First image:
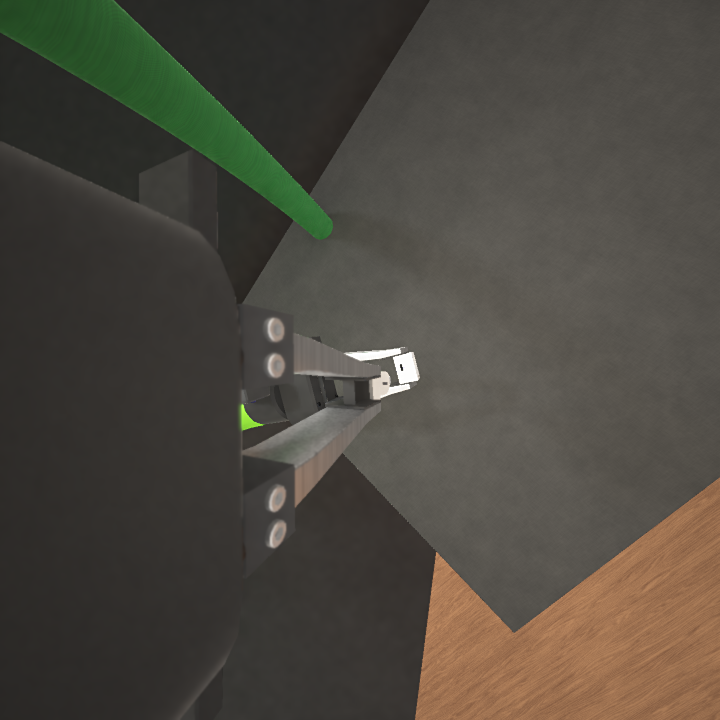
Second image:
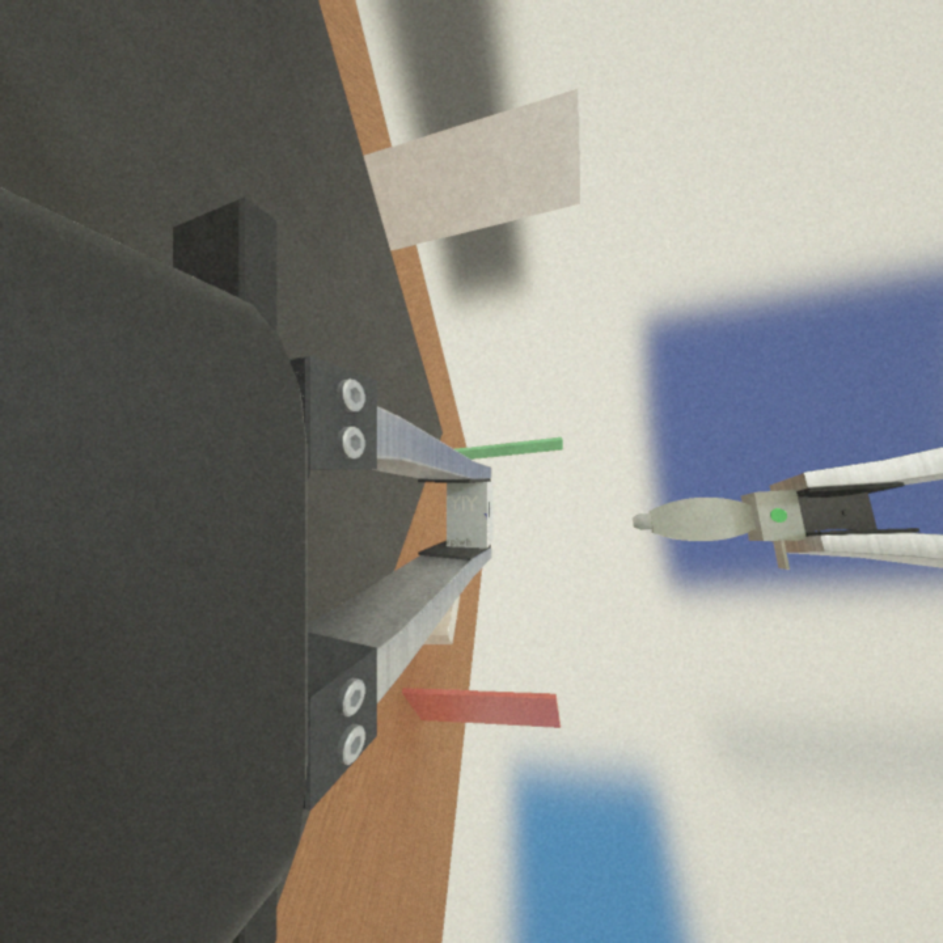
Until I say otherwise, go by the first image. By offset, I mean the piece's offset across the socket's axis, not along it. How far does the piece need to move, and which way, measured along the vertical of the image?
3.4 mm toward the top

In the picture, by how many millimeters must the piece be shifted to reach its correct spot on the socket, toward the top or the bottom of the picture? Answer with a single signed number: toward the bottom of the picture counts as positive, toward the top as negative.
-3.4 mm

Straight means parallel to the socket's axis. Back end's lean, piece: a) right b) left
b

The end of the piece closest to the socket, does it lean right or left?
It leans right.

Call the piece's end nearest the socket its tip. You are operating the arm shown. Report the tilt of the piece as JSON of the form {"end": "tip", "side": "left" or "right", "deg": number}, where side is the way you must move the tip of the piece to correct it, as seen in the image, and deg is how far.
{"end": "tip", "side": "left", "deg": 5}

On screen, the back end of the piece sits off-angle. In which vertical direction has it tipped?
Up

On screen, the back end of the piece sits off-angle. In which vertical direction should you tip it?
Down
